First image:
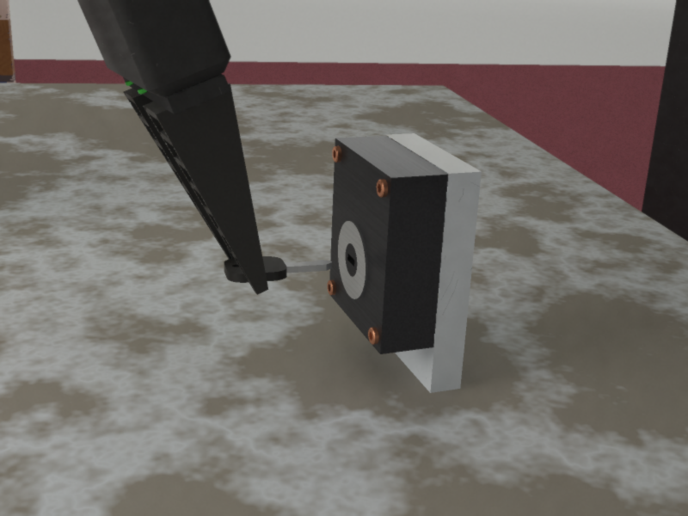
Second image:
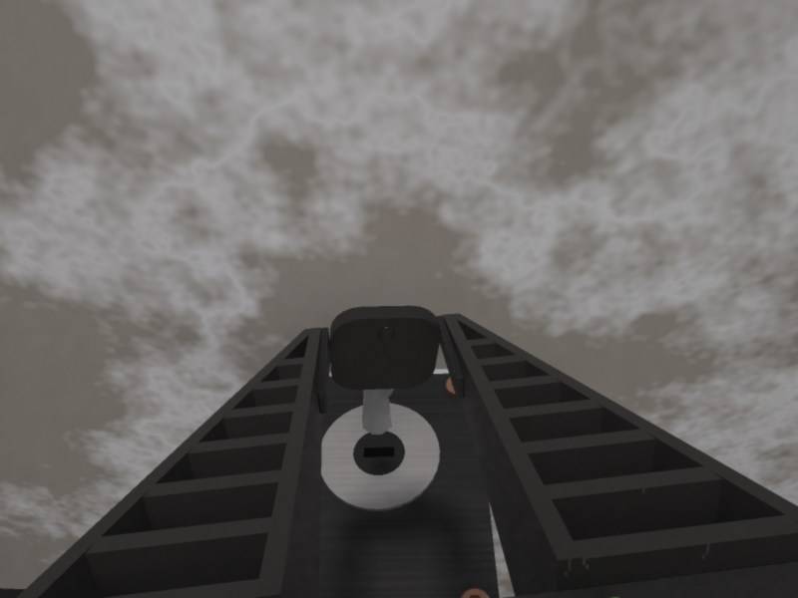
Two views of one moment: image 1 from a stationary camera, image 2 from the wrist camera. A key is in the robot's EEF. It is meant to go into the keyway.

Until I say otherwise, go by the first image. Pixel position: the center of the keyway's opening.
(351, 260)
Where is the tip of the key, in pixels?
(331, 264)
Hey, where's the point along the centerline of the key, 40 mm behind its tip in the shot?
(232, 270)
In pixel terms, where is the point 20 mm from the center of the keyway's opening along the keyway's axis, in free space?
(304, 264)
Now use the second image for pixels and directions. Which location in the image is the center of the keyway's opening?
(379, 452)
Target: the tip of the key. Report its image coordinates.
(376, 430)
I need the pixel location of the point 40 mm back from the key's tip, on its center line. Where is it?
(386, 320)
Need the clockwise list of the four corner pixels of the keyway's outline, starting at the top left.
(364, 447), (394, 446), (394, 456), (363, 457)
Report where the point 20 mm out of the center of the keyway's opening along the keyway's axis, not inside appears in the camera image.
(373, 407)
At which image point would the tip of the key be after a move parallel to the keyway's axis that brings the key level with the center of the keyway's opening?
(379, 448)
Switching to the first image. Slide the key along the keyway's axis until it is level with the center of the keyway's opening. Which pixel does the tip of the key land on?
(351, 262)
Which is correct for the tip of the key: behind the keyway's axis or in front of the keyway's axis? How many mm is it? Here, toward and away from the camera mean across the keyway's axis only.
Behind, 0.4 mm
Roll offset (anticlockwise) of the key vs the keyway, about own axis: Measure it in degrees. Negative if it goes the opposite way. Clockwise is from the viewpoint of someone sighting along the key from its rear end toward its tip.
6.0
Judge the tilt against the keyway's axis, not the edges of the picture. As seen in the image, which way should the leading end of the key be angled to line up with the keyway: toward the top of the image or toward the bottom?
top
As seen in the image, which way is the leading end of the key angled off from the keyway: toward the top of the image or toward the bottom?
bottom
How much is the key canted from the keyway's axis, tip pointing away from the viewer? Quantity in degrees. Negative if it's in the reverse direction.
-6.4
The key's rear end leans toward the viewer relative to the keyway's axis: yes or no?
No
